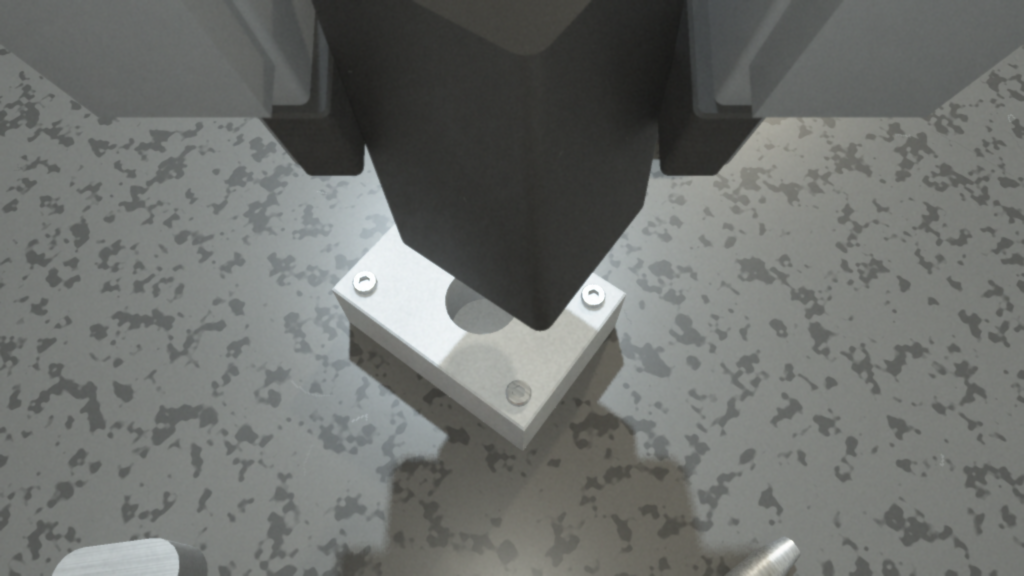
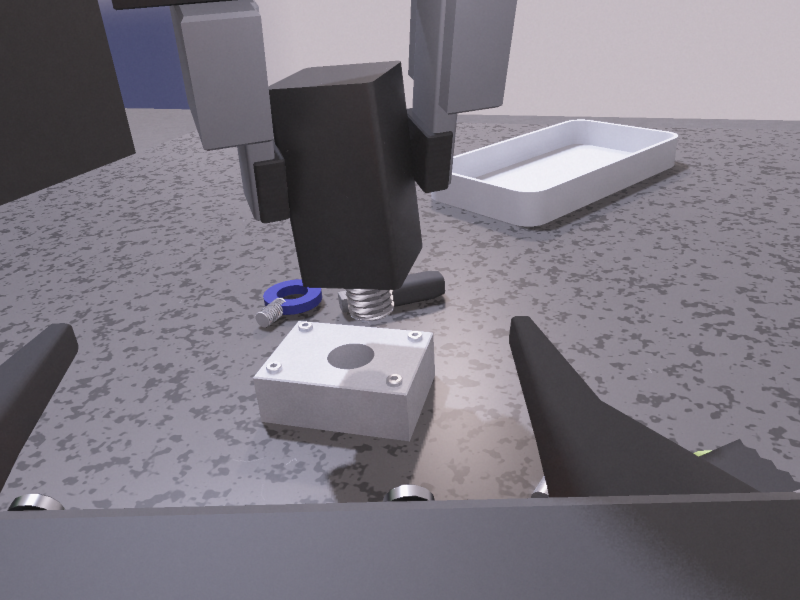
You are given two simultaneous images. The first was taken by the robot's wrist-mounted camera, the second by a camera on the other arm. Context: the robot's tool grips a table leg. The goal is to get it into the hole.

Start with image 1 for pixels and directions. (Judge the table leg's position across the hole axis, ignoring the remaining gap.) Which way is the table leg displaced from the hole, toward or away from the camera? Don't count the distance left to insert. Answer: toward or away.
away
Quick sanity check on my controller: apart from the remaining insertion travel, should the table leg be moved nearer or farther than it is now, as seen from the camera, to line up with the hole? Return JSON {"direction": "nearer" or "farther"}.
{"direction": "nearer"}
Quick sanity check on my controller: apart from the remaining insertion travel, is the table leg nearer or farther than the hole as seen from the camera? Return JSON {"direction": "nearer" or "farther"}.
{"direction": "farther"}
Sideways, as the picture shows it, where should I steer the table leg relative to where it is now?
Further left
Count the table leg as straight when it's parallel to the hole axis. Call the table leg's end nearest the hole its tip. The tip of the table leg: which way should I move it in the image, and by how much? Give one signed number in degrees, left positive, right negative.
3°
